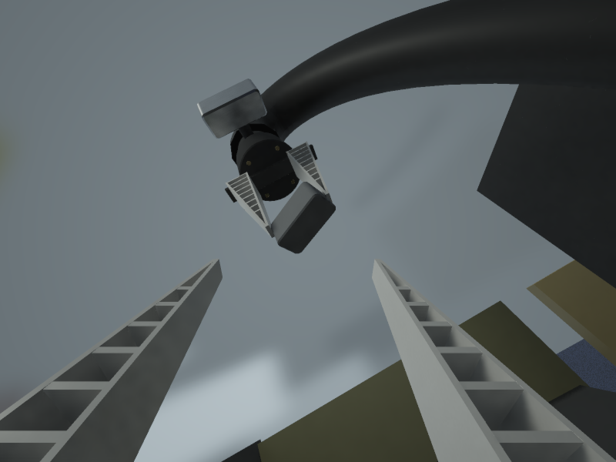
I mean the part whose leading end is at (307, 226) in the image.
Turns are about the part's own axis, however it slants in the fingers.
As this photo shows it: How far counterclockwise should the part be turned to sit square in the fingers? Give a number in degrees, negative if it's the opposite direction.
-28

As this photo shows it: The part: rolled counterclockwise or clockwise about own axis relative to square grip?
counterclockwise

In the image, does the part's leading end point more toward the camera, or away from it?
toward

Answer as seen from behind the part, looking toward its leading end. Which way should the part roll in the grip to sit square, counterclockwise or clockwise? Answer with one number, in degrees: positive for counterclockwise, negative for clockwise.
+28

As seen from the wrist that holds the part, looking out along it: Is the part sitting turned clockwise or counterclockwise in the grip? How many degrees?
clockwise, 28°
